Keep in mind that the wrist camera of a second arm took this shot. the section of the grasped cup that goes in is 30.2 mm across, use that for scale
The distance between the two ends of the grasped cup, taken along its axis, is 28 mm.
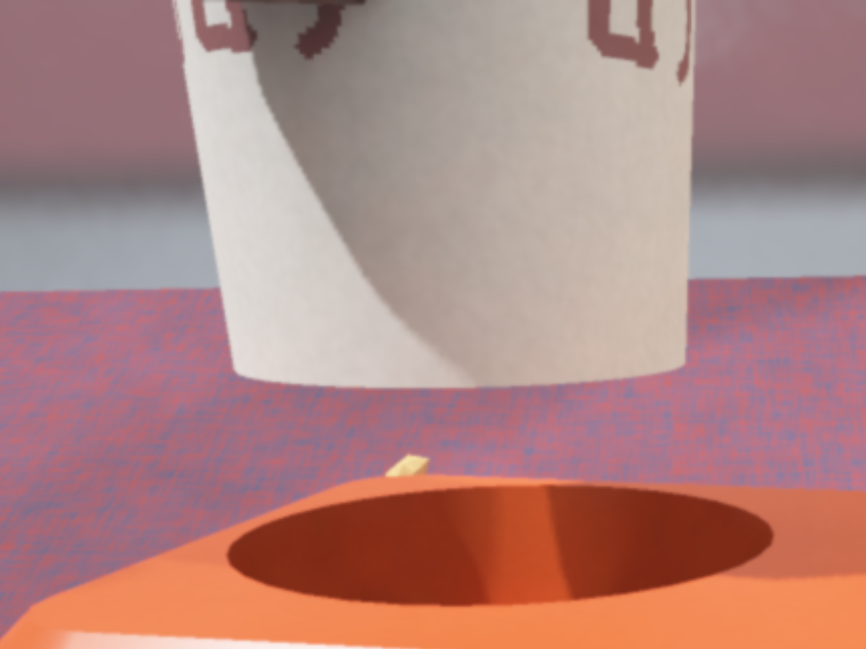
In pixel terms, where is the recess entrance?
[512, 533]

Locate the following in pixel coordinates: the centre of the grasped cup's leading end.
[469, 362]

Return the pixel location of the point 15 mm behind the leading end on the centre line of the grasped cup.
[454, 134]

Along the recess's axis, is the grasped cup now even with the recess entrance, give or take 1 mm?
no

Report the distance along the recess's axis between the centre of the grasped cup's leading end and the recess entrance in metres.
0.012 m

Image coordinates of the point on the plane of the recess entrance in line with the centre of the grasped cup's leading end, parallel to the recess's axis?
[478, 531]

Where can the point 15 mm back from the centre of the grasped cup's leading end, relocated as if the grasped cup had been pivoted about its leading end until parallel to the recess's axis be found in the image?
[455, 135]

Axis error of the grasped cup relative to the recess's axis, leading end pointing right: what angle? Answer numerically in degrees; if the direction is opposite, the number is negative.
0.4
